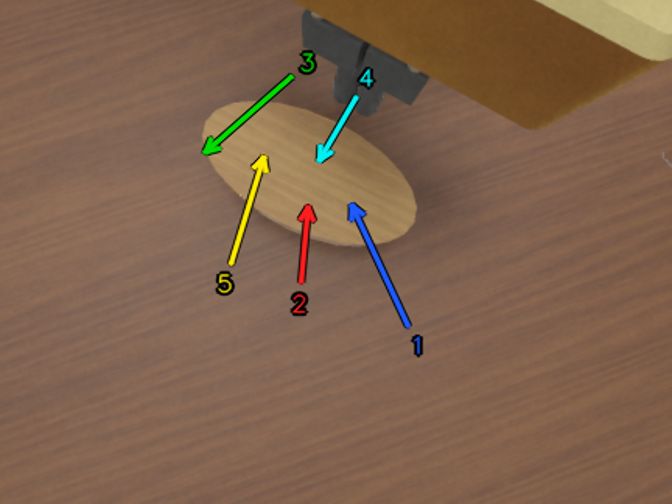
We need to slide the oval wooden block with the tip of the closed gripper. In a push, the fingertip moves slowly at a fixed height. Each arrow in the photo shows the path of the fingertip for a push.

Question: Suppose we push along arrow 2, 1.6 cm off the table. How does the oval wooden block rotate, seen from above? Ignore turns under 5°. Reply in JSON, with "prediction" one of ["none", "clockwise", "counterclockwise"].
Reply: {"prediction": "none"}
